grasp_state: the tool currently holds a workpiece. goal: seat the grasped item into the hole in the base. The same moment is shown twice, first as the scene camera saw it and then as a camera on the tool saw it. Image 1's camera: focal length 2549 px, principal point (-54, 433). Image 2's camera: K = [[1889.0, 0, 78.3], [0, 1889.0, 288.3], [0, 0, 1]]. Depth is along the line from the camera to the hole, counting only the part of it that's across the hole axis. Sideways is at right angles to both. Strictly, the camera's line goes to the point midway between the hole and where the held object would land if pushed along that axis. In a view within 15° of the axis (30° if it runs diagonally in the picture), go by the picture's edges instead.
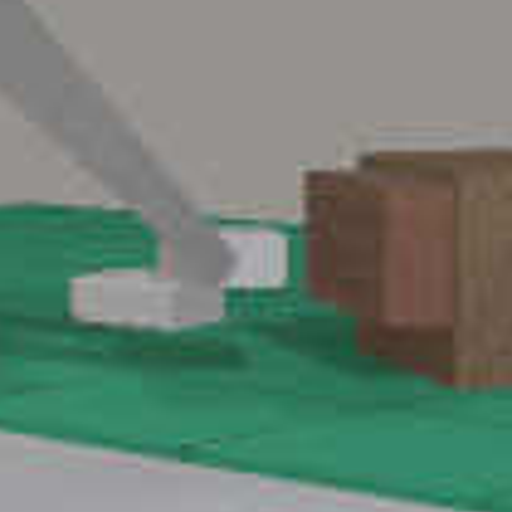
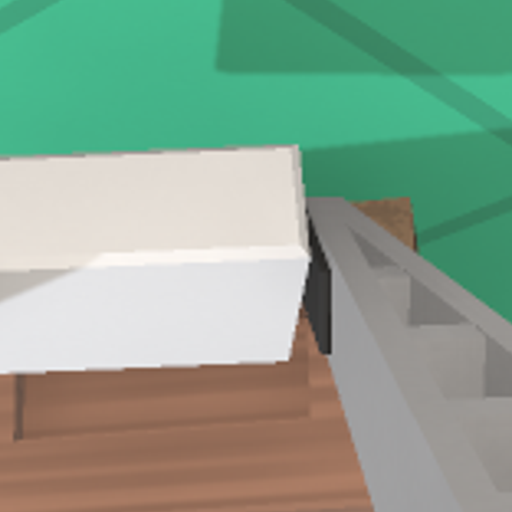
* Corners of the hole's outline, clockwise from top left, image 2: (16, 329), (305, 303), (311, 418), (13, 441)
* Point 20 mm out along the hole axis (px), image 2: (114, 280)
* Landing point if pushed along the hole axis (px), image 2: (158, 371)
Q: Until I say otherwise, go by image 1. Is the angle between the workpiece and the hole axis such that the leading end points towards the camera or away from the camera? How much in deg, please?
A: Towards, 12°
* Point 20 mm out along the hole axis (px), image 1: (238, 257)
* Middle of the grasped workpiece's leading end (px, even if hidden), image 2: (132, 318)
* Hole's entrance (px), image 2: (159, 372)
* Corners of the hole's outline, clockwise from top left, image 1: (315, 217), (365, 231), (364, 292), (314, 275)
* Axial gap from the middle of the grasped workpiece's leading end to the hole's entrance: 12 mm
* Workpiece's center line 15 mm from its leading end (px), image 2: (134, 242)
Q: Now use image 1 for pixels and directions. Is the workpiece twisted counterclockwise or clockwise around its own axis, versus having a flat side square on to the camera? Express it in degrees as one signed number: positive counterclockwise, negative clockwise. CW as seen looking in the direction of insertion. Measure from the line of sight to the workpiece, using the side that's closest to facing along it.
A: -4
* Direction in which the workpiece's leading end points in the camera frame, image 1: [1.00, 0.00, -0.01]
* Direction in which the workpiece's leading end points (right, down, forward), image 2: [0.02, 0.42, 0.91]
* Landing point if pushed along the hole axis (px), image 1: (339, 254)
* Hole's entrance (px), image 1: (339, 253)
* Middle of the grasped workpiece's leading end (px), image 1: (278, 256)
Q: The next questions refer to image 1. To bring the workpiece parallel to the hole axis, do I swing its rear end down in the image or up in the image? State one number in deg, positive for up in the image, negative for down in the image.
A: -2
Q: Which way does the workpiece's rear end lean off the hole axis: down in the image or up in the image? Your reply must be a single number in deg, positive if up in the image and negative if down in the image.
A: 2
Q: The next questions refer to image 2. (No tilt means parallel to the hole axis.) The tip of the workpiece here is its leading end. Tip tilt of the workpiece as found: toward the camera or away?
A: As found, the tip is tilted 5° away from the camera.
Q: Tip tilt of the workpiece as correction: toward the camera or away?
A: As correction, the tip should be tilted 5° toward the camera.
